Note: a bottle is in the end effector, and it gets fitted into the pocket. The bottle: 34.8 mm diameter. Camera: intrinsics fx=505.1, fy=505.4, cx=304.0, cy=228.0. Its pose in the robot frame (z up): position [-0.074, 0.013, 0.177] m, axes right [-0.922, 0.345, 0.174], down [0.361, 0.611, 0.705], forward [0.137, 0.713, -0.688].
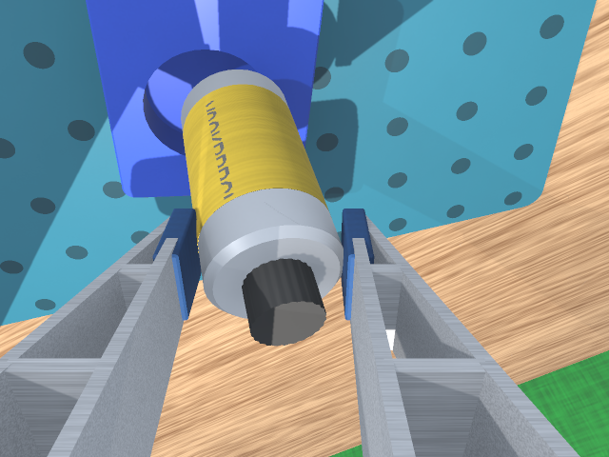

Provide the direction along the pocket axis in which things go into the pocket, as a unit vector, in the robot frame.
[0.00, 0.00, -1.00]
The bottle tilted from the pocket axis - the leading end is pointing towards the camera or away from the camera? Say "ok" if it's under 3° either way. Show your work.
Leading end at (234, 114)
50 mm back along its center line: (262, 222)
If it were straight, that would be at (249, 220)
The difference has a component of 4.1 px away from the camera
At about 2.72 px/mm, that's 4.1 / 2.72 = 1.5 mm
Its rear end leans asin(1.5 / 50) = 2° that way, so its leading end points towards the camera
So: ok
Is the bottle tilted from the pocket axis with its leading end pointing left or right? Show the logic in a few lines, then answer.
Leading end at (234, 114)
50 mm back along its center line: (262, 222)
If it were straight, that would be at (249, 220)
The difference has a component of 12.7 px right
At about 3.83 px/mm, that's 12.7 / 3.83 = 3.3 mm
Its rear end leans asin(3.3 / 50) = 4° that way, so its leading end points left
So: left
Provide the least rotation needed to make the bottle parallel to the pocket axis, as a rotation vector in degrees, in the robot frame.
[3, 3, 0]
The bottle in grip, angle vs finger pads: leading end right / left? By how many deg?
left, 14°
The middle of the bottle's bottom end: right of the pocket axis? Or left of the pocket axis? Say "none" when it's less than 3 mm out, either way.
right
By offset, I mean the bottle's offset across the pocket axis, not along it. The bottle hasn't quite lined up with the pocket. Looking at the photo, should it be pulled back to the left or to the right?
It should be pulled back to the left.
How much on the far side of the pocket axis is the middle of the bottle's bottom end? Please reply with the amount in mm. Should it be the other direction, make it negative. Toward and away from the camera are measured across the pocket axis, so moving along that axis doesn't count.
-2.4
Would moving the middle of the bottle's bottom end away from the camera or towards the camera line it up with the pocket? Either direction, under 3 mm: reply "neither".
neither
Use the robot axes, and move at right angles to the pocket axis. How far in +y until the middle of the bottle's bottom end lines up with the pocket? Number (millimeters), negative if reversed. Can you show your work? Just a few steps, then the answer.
Move right ≈ -8.5 mm, along [-0.93, 0.37, 0.00]
Move away from the camera ≈ 2.4 mm, along [0.37, 0.93, 0.00]
y: -8.5 × 0.37 + 2.4 × 0.93 = -0.9 mm
So: -0.9
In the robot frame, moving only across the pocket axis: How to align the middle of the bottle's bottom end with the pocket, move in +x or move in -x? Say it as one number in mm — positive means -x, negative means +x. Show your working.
Move right ≈ -8.5 mm, along [-0.93, 0.37, 0.00]
Move away from the camera ≈ 2.4 mm, along [0.37, 0.93, 0.00]
x: -8.5 × -0.93 + 2.4 × 0.37 = 8.8 mm
So: -8.8
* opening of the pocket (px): (208, 109)
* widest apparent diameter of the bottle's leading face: 94 px
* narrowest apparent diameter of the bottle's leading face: 79 px
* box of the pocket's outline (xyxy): [142, 49, 270, 159]
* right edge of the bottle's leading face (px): (280, 109)
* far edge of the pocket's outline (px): (215, 159)
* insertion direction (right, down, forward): [-0.17, -0.70, 0.69]
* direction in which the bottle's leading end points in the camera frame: [-0.24, -0.72, 0.66]
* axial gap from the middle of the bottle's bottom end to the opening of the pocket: 8.3 mm
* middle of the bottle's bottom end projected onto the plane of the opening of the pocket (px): (232, 101)
